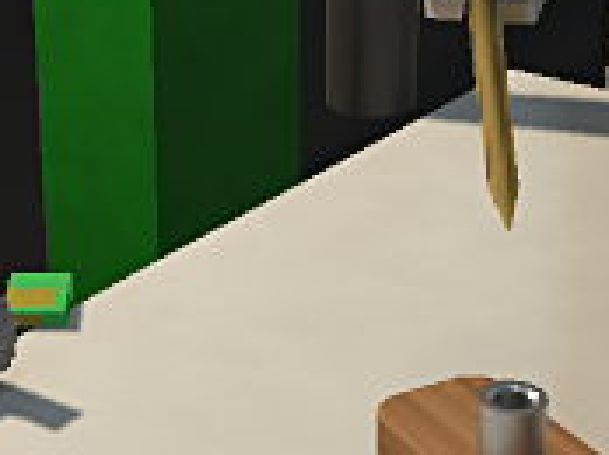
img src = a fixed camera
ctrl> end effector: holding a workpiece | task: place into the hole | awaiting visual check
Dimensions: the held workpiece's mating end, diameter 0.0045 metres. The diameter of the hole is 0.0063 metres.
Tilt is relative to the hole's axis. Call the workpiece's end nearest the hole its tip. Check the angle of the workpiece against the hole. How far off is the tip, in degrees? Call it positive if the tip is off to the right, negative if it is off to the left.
+8°

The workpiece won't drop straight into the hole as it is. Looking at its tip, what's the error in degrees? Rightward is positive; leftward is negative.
+8°

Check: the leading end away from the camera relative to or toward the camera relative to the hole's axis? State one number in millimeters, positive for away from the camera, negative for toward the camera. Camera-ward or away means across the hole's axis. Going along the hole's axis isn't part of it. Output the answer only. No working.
0

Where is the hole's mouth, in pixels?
(513, 397)

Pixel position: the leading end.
(508, 229)

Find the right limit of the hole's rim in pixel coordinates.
(534, 399)

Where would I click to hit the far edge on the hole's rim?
(513, 387)

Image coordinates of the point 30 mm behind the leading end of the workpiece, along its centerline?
(486, 38)

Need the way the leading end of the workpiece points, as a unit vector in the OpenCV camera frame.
[0.17, 0.94, 0.29]

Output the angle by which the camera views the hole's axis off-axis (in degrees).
61°

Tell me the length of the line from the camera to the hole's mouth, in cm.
27.7 cm

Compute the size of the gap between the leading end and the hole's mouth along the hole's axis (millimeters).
28 mm

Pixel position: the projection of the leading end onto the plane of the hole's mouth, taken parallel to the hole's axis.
(501, 397)
